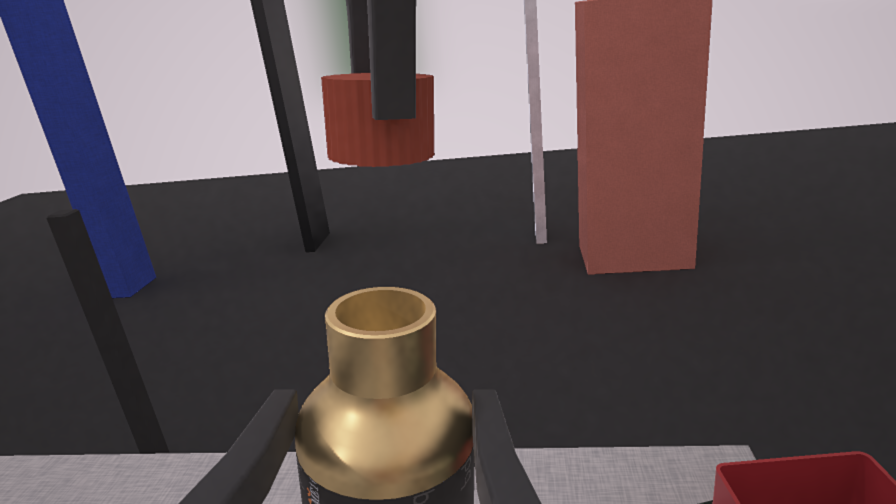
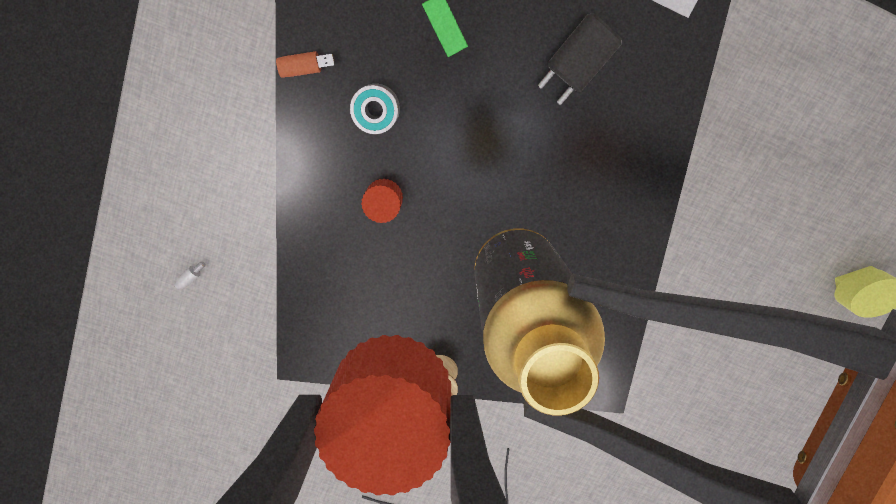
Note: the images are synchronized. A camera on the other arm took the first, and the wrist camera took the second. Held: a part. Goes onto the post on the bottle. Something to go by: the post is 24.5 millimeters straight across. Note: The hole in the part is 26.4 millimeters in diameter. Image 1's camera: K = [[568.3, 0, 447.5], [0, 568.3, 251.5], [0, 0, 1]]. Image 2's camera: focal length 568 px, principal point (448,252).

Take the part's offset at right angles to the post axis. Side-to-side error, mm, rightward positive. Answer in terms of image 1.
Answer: 2 mm

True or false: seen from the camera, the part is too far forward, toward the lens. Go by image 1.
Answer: False
